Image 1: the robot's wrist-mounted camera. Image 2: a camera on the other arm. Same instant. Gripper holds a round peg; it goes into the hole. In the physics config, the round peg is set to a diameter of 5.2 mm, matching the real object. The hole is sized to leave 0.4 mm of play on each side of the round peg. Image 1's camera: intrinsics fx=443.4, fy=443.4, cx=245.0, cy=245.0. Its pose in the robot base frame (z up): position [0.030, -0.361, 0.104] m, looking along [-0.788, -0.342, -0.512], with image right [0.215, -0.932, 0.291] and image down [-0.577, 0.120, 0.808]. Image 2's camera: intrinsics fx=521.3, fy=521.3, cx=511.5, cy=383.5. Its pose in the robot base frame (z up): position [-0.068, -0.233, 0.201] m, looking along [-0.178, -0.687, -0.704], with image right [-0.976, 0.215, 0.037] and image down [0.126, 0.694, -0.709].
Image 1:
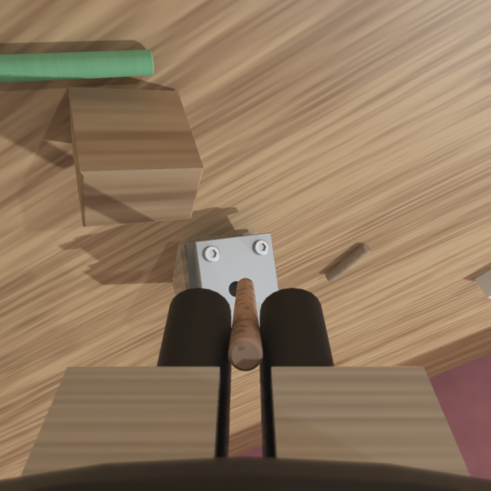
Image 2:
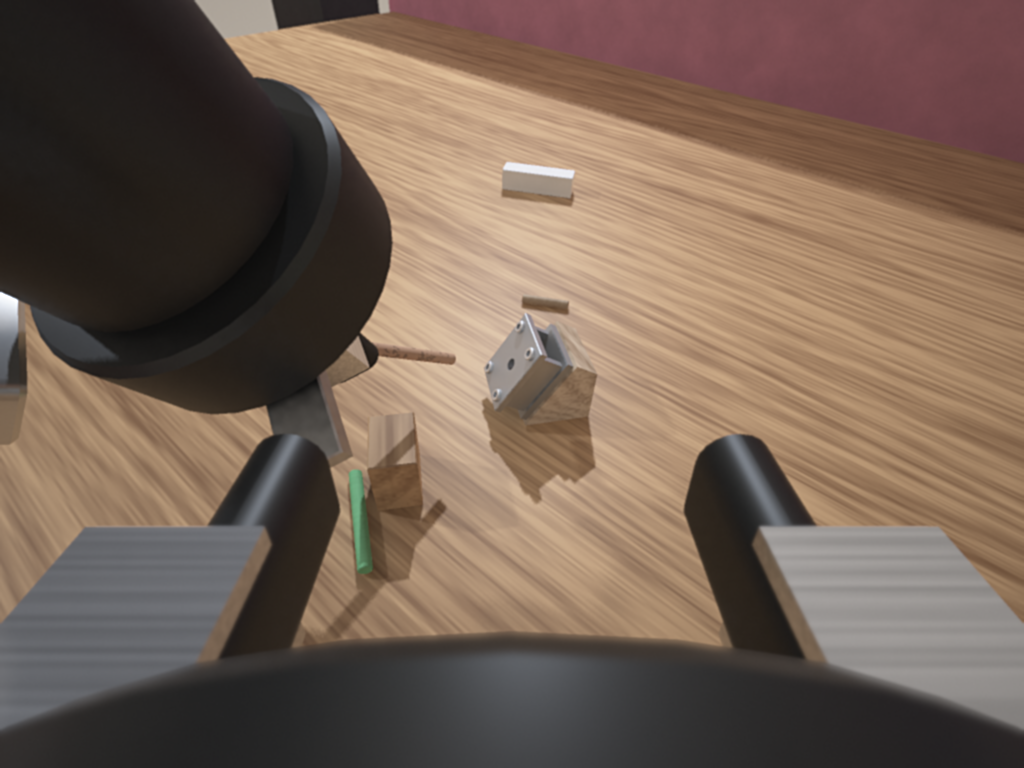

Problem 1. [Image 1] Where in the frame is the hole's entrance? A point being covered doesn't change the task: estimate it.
(236, 289)
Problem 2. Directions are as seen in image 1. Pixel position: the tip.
(245, 285)
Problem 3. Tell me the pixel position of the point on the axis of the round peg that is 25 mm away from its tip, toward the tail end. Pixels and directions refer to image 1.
(245, 300)
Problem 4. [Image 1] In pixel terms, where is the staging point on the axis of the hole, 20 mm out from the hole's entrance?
(254, 290)
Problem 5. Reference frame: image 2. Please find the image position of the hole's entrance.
(510, 364)
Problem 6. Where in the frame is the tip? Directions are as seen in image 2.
(452, 359)
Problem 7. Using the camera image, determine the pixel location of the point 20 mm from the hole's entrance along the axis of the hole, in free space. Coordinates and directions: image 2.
(476, 351)
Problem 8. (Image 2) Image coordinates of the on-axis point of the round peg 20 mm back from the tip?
(417, 354)
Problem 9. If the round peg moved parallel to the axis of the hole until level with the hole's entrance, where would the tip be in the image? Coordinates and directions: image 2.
(510, 378)
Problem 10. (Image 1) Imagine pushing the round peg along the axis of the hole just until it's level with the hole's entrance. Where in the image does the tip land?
(216, 283)
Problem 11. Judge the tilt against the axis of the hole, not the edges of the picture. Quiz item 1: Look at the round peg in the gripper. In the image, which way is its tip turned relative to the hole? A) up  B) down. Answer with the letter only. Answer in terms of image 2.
A
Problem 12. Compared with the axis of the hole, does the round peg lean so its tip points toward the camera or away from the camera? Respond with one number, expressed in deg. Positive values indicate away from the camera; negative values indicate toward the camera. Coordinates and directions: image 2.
19
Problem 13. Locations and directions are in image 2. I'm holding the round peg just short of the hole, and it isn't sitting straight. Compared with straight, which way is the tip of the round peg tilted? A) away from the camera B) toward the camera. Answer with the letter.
A
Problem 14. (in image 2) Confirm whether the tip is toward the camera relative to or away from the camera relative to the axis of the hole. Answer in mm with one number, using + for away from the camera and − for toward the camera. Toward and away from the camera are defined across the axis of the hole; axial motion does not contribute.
-4
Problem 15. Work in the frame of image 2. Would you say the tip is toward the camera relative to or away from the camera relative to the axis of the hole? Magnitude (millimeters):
4 mm toward
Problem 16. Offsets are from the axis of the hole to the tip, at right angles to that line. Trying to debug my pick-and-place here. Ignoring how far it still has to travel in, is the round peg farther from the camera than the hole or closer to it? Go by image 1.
Closer
